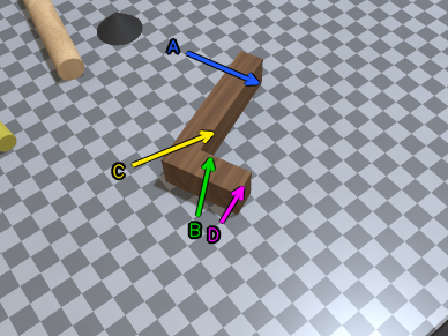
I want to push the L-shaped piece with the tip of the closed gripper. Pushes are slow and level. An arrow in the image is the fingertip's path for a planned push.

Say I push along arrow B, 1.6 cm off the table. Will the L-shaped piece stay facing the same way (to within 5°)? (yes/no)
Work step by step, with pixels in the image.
The push goes from (198, 215) to (210, 159).
In the image, it goes mostly up.
The center of mass is at (216, 133).
The push's line passes through the center of mass.
Pushing up, through the center of mass, slides it with almost no turn.
Answer: yes
